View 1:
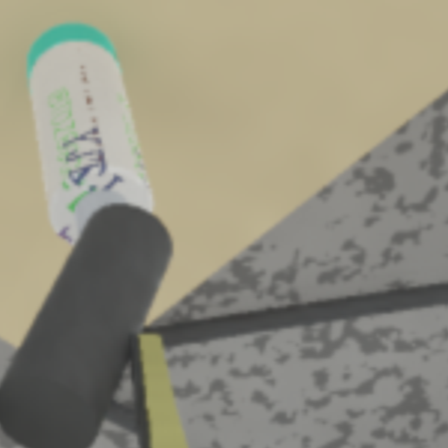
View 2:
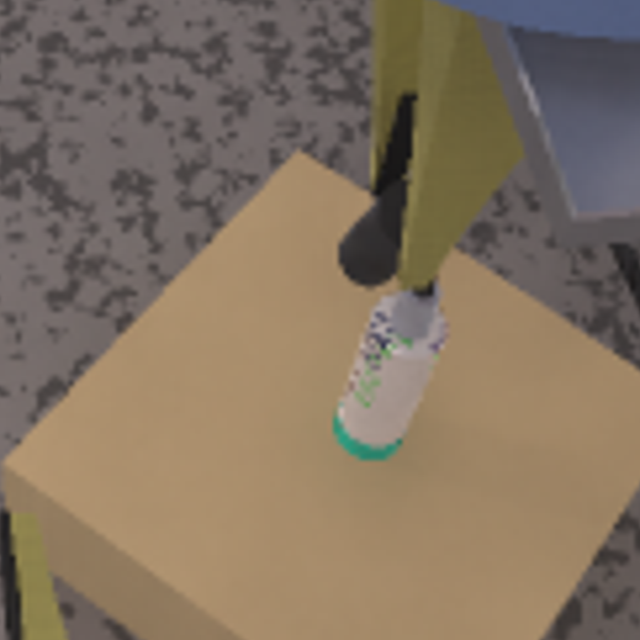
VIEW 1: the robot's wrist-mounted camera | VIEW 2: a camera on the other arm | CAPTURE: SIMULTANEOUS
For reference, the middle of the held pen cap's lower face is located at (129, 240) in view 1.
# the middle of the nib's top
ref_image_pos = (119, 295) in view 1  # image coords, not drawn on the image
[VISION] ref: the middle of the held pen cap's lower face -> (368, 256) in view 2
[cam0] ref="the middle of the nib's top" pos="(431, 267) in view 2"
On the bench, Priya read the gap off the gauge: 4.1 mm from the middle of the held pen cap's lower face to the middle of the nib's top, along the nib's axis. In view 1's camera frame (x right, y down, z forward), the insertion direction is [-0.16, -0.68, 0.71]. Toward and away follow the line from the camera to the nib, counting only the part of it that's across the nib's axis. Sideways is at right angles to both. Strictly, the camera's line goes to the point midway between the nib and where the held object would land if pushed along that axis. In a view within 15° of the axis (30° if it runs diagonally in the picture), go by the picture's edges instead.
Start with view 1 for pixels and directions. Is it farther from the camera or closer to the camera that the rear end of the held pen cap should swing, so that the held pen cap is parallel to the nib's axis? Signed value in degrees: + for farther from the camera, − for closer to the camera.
+7
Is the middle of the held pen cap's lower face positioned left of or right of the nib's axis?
Right
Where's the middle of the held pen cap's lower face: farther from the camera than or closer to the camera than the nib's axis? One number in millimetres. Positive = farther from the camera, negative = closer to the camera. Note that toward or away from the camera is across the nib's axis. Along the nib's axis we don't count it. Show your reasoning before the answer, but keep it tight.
View 1: leading end at (129, 240), nib at (119, 295)
View 2: leading end at (368, 256), nib at (431, 267)
Let g be the gap along the axis, d the offset away from view 1's camera, and s the offset to the right in view 1
s ≈ 2.7 mm
In view 1 it looks -6.2 mm out along the axis: 0.68 g + 0.74 d - 0.01 s = -6.2
In view 2 it looks -10.9 mm across the axis (right is positive): 0.75 d - 0.66 s = -10.9
Solving: g = 4.2 mm, d = -12.2 mm
Answer: -12.2
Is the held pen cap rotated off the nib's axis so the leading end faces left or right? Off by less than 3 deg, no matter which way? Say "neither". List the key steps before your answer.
Leading end at (129, 240)
30 mm back along its center line: (48, 409)
If it were straight, that would be at (171, 426)
The difference has a component of 116.0 px left
At about 9.89 px/mm, that's 116.0 / 9.89 = 11.7 mm
Its rear end leans asin(11.7 / 30) = 23° that way, so its leading end points right
Answer: Right
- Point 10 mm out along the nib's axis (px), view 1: (129, 348)
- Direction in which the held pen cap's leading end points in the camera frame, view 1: [0.25, -0.62, 0.74]
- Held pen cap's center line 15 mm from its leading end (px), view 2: (388, 237)
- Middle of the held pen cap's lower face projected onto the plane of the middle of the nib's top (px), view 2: (364, 269)
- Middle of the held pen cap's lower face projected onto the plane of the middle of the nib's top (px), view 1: (124, 219)
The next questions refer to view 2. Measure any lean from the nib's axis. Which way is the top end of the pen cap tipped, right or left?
It's tipped right.
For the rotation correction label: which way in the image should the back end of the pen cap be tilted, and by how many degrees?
Left, 9°
